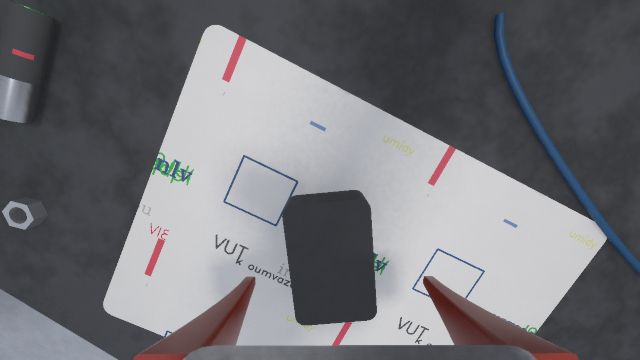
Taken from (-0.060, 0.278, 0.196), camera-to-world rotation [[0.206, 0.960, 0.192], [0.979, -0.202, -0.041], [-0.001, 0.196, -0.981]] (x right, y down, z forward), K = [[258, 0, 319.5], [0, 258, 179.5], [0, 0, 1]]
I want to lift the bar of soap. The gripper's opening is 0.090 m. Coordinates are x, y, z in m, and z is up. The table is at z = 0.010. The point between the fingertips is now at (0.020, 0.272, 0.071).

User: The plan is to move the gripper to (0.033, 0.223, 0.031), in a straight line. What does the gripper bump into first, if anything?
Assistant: The bar of soap

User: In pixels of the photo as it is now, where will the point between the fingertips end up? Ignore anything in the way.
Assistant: (271, 276)

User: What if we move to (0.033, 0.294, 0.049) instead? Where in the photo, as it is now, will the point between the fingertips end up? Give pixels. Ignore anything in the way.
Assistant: (375, 271)
